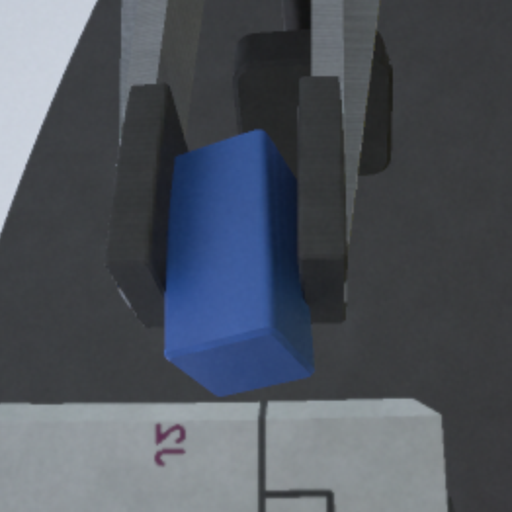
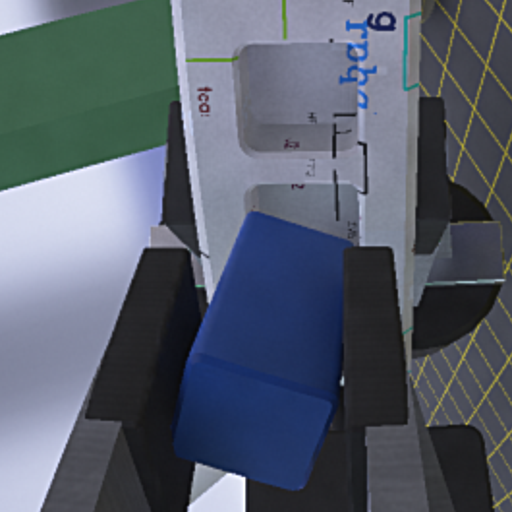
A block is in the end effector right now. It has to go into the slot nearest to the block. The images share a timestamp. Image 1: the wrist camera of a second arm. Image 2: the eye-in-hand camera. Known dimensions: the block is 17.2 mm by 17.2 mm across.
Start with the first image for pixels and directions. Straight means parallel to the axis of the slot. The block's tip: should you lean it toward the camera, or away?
away
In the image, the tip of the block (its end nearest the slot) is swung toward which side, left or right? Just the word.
right
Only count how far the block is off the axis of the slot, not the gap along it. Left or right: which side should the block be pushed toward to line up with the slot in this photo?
right
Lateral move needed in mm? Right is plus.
1 mm
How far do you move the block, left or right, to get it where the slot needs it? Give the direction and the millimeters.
1 mm right
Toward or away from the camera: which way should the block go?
Toward the camera
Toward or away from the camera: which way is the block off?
Away from the camera
